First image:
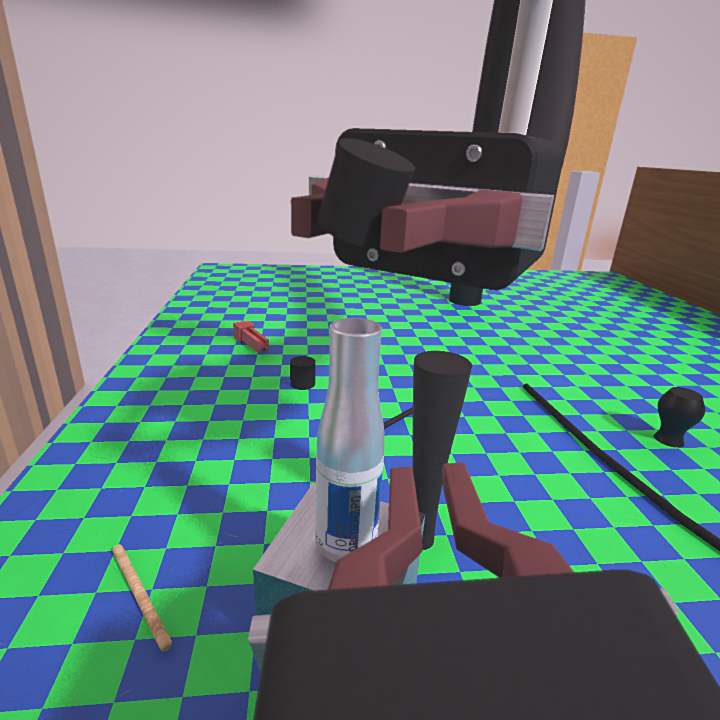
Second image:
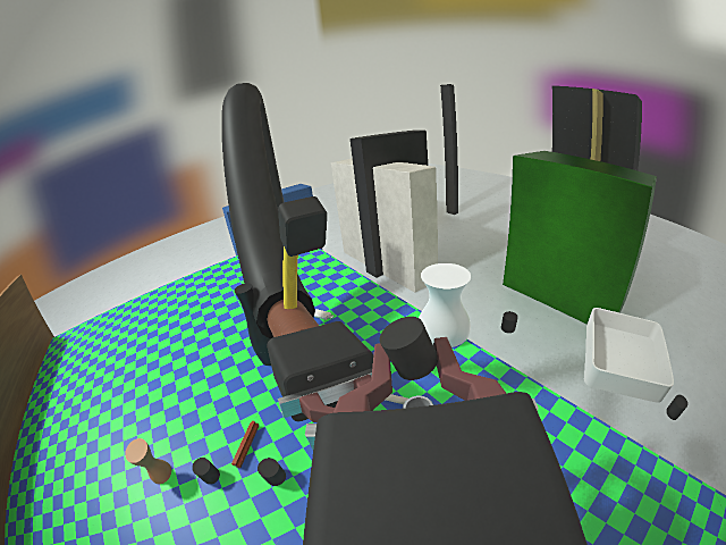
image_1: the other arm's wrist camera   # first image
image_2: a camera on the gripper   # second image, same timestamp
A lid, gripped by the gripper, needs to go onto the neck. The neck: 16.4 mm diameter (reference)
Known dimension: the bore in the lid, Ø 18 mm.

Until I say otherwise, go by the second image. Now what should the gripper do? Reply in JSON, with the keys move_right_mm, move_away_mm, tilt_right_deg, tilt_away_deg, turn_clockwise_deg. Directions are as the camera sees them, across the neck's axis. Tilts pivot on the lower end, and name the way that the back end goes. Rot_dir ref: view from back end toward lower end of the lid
{"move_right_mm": 0.5, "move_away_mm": -4.4, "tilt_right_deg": 20, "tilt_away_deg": -1, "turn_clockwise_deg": 0}
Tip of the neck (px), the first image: (356, 326)
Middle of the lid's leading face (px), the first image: (352, 230)
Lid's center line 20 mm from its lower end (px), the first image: (375, 159)
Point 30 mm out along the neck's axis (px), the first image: (360, 228)
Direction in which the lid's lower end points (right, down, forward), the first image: [-0.31, 0.76, 0.58]
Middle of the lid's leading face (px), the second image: (417, 363)
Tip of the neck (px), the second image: (418, 407)
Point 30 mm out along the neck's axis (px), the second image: (418, 370)
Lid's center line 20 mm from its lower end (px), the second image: (402, 334)
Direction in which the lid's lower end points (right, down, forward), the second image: [0.43, 0.81, 0.40]
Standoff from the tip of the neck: 3.0 cm
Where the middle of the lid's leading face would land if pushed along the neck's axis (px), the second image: (417, 400)
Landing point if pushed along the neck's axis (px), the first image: (348, 329)
